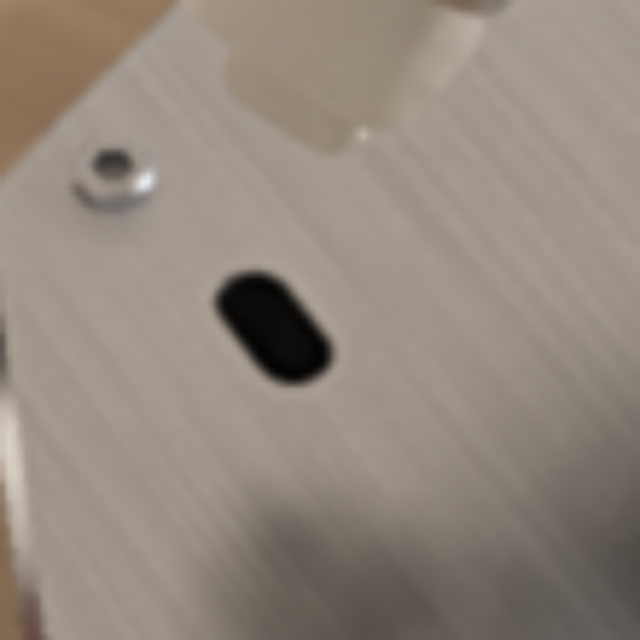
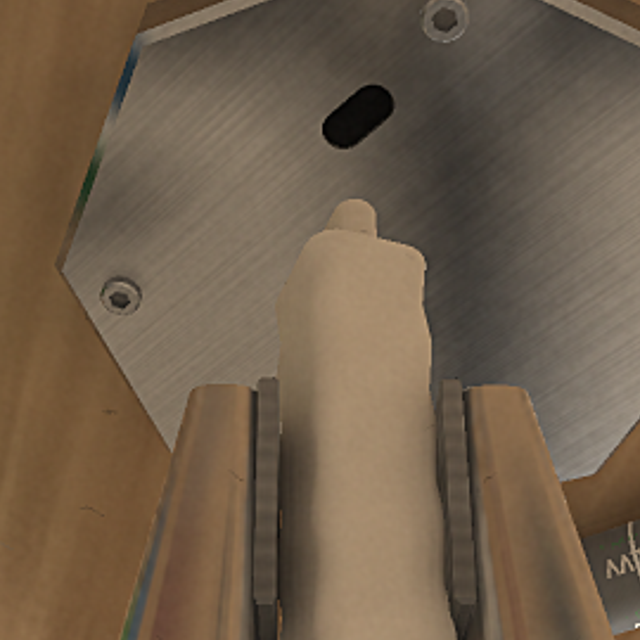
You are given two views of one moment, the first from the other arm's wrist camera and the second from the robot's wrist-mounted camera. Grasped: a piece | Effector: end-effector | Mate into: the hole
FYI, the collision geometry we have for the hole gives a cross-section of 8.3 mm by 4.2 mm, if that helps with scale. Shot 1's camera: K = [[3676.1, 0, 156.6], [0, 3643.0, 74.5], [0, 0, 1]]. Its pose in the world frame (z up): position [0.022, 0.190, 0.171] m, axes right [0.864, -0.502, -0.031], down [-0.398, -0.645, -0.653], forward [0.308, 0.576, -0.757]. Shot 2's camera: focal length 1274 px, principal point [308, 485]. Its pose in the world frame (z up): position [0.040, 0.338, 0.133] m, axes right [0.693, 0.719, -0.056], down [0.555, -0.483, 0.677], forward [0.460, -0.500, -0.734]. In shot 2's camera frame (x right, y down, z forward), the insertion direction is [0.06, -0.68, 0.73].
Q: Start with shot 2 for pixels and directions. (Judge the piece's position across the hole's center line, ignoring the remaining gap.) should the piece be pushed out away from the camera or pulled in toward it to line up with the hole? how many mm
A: pulled in toward the camera, 1 mm
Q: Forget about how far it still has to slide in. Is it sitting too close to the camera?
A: No
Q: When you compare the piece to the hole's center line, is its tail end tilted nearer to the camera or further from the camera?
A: Further
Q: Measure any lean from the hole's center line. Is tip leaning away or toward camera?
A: toward
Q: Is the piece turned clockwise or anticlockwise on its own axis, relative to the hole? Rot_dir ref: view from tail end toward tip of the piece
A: Anticlockwise
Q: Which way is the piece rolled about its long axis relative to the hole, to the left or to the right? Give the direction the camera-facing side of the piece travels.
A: Left
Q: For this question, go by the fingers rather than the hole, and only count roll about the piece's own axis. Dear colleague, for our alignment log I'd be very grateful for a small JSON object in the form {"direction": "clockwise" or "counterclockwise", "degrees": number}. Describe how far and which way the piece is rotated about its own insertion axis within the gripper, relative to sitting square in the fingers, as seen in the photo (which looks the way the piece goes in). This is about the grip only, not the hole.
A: {"direction": "clockwise", "degrees": 19}
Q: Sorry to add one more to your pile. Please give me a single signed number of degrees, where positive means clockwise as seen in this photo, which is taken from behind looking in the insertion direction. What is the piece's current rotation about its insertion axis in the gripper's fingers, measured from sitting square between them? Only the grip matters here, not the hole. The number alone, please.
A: 19
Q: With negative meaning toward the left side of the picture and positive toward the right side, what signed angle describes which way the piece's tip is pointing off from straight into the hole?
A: -4°
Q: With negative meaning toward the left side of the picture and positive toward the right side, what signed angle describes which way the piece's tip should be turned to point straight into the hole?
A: +4°
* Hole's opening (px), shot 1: [273, 327]
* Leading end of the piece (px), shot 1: [291, 105]
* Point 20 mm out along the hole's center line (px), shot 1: [270, 92]
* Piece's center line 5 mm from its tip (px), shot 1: [317, 42]
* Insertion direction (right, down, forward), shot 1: [0.03, 0.65, 0.76]
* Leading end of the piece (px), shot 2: [346, 227]
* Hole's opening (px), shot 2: [357, 117]
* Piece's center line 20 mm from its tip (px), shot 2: [353, 400]
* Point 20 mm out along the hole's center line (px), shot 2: [352, 217]
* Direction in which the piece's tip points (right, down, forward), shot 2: [-0.01, -0.84, 0.54]
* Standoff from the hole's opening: 2.0 cm
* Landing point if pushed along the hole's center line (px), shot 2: [352, 127]
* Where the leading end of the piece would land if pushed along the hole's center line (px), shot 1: [292, 338]
